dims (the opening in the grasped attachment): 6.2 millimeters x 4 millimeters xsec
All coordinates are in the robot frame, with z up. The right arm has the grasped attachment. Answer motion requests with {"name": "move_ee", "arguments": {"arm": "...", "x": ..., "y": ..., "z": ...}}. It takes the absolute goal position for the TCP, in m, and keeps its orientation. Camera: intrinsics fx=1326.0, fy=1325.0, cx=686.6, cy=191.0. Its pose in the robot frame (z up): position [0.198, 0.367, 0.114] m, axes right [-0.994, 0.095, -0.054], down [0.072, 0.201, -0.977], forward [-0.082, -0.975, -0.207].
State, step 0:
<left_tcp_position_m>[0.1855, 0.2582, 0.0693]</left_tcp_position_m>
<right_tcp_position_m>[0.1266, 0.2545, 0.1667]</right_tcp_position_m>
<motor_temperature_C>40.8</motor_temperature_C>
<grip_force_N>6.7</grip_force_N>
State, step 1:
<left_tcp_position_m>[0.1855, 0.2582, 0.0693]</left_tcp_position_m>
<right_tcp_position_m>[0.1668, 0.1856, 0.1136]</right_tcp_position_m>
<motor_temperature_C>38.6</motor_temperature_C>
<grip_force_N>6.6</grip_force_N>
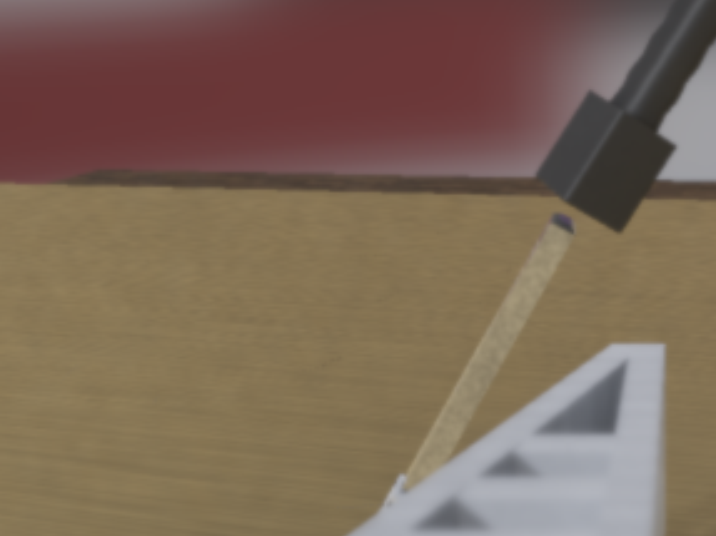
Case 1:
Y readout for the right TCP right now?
0.1856
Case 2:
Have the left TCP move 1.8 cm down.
{"name": "move_ee", "arguments": {"arm": "left", "x": 0.1855, "y": 0.2582, "z": 0.0513}}
